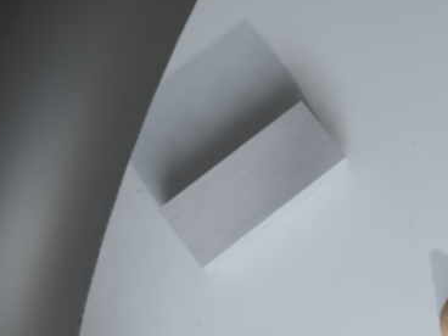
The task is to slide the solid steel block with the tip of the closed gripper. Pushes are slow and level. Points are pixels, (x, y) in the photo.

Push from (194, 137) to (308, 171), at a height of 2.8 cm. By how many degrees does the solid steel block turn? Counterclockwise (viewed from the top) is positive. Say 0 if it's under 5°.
-23
